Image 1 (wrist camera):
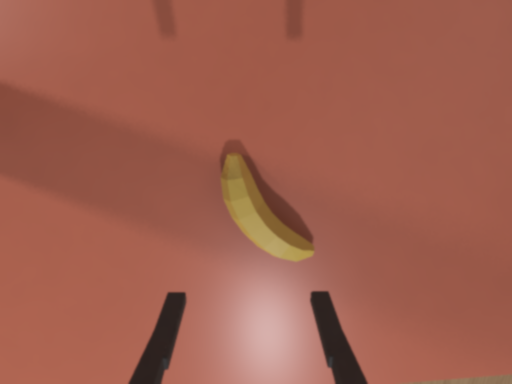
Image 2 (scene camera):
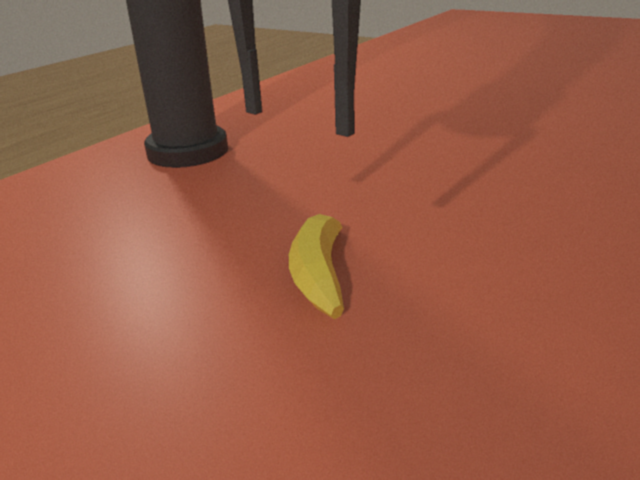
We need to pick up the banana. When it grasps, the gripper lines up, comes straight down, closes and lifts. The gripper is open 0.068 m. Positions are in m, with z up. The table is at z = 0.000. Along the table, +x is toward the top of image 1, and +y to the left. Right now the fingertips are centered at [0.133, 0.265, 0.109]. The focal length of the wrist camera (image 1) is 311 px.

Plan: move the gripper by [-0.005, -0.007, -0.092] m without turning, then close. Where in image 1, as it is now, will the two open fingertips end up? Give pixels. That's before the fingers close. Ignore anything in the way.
[216, 226] and [297, 226]

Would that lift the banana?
No

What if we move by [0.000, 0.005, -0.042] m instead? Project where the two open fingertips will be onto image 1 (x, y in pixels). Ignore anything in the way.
[190, 254] and [290, 254]

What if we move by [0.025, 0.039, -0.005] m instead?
[110, 253] and [239, 253]

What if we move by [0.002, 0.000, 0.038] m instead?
[169, 354] and [326, 352]

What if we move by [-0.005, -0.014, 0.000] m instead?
[213, 304] and [335, 303]

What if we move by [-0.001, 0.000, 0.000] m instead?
[186, 298] and [310, 298]

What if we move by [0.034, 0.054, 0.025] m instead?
[43, 273] and [202, 272]

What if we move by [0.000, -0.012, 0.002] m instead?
[208, 299] and [333, 299]

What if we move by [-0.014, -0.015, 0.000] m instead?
[215, 317] and [335, 316]
